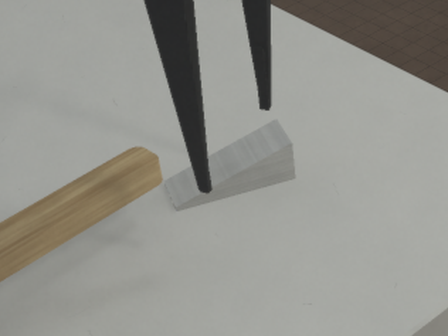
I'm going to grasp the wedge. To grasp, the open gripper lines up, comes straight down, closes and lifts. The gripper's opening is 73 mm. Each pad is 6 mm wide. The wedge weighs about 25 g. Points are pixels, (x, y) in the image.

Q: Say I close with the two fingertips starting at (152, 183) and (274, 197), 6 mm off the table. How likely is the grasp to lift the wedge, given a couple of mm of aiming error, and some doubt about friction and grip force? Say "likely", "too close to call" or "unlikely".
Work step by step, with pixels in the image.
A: Way in: clear.
The fingers overlap it by 6 mm from their tips.
They meet a corner or a slope.
That's too steep for friction to hold.
Answer: unlikely
